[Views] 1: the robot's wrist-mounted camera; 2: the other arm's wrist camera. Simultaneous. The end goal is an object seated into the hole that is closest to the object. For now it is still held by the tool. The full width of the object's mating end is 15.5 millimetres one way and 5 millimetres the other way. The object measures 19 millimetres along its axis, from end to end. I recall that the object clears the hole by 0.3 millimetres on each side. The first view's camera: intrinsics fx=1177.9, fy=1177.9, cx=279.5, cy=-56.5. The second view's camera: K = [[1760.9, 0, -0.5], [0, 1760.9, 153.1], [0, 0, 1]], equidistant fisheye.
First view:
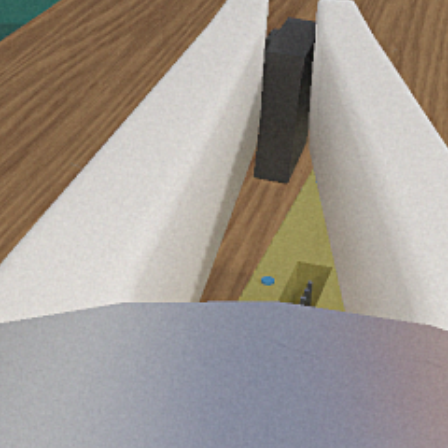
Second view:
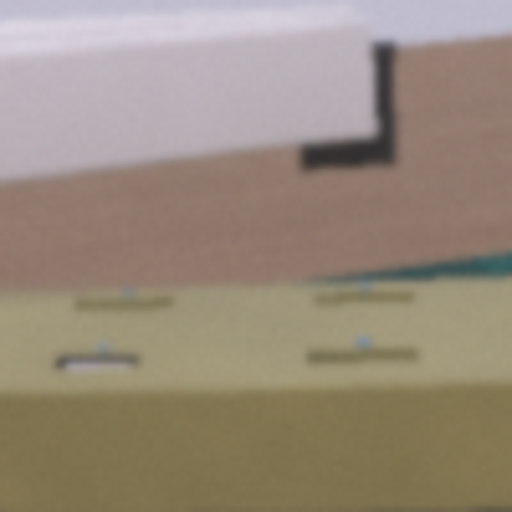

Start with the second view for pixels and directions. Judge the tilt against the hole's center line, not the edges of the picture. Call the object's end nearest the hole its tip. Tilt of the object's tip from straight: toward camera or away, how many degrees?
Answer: Away, 3°
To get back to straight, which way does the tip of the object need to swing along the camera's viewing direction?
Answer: Toward the camera
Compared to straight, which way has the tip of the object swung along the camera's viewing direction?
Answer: Away from the camera
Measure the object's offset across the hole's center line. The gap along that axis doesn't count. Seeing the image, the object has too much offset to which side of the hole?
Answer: The left
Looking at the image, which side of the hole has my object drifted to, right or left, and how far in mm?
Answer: Left, 1.8 mm
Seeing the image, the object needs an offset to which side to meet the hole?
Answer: The right
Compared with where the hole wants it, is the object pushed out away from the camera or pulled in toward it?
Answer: Pushed out
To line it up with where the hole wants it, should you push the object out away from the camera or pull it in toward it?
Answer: Pull in
